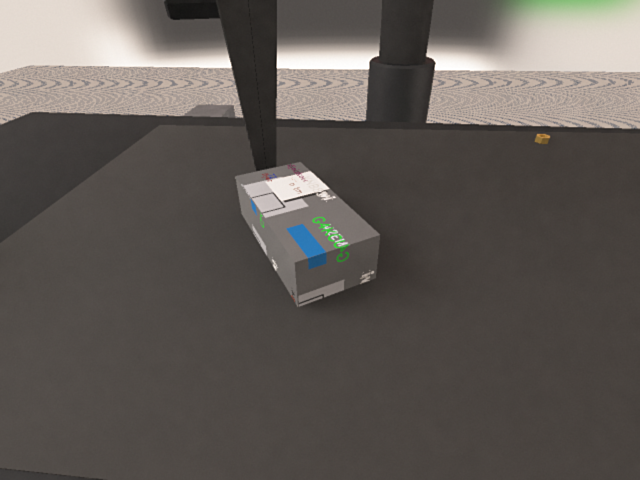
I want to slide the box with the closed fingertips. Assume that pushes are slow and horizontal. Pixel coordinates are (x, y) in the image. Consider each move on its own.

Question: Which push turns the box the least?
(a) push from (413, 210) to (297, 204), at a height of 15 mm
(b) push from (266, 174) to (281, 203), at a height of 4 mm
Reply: (b)
